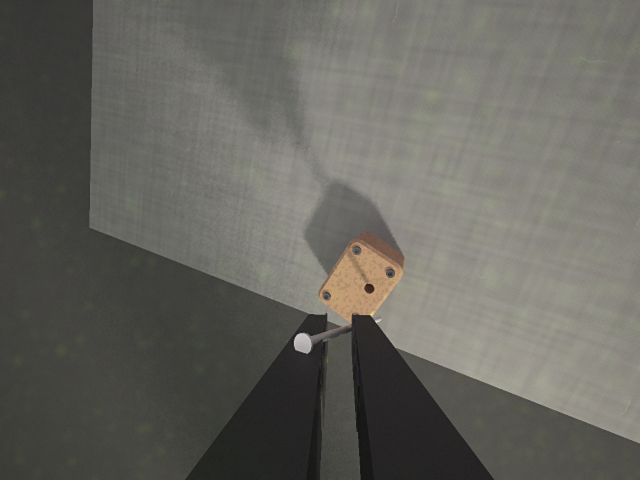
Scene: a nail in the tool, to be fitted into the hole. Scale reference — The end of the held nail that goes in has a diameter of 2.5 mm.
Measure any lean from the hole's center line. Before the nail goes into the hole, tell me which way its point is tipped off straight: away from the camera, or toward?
Away
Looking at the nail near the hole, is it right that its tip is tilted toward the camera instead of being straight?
No
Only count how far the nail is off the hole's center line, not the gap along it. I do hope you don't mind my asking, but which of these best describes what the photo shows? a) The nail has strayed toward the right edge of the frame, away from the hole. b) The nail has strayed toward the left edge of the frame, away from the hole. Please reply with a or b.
a
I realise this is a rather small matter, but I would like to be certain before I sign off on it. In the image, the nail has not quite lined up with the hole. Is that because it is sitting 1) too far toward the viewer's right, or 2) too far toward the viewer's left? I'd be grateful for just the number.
1
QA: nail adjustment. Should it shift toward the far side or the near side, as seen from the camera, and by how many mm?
Near side, 7.7 mm
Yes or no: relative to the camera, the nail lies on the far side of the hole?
Yes
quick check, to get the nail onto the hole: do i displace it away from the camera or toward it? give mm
toward the camera, 7.7 mm
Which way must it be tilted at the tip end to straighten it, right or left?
left
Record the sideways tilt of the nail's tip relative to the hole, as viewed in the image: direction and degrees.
Right, 16°
